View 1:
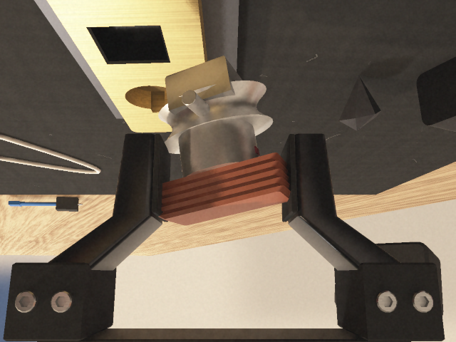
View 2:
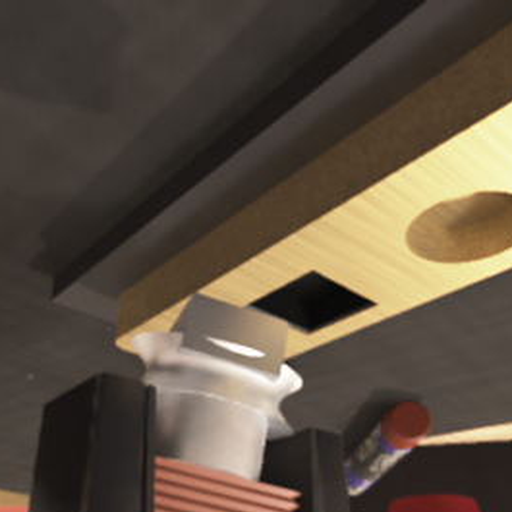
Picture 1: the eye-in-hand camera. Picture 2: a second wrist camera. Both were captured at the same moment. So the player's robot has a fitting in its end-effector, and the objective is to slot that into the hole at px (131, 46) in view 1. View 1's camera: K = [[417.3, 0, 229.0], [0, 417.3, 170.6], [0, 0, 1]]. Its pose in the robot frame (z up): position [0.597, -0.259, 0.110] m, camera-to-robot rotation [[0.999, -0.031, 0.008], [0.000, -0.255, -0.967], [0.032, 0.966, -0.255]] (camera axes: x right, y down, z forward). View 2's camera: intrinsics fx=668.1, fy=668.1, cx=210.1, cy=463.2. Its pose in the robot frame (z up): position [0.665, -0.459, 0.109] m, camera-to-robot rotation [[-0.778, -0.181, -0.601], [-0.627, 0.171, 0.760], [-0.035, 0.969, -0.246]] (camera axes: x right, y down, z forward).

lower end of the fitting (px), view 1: (207,80)
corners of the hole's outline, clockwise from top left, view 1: (89,28), (158,26), (168,61), (108,63)
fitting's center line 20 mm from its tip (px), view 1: (217,143)
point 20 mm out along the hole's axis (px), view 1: (129,108)
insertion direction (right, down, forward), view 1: [-0.03, -0.97, 0.26]
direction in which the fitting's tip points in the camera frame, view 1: [-0.15, -0.94, 0.31]
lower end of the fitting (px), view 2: (225,326)
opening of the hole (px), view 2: (310,305)
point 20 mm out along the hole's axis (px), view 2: (310,395)
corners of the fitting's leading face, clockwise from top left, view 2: (195,291), (286,321), (250,356), (169,331)
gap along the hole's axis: 12.1 mm
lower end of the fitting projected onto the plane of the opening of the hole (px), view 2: (227,268)
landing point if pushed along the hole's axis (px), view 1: (206,43)
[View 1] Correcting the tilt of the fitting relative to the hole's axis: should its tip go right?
yes
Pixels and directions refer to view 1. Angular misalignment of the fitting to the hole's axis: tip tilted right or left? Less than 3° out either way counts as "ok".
left
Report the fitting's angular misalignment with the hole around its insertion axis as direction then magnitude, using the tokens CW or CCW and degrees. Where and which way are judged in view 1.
CCW 21
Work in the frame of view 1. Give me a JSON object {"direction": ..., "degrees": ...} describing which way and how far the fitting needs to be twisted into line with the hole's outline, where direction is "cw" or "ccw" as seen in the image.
{"direction": "cw", "degrees": 21}
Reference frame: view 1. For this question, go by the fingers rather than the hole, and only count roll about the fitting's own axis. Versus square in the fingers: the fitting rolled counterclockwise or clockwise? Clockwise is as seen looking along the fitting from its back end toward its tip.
counterclockwise
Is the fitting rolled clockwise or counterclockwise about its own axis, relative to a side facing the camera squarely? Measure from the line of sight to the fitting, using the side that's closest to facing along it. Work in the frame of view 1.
counterclockwise
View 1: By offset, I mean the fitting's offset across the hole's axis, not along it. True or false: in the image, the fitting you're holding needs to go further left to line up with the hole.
True
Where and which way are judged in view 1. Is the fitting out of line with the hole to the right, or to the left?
right
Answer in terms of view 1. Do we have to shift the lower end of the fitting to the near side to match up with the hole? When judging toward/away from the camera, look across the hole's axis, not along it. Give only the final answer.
no
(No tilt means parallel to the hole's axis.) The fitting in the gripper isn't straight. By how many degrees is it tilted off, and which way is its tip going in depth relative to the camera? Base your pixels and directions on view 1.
5°, tip away from the camera
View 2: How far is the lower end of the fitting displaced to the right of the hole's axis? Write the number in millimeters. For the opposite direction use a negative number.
-16.7
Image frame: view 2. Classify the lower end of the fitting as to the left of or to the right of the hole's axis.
left
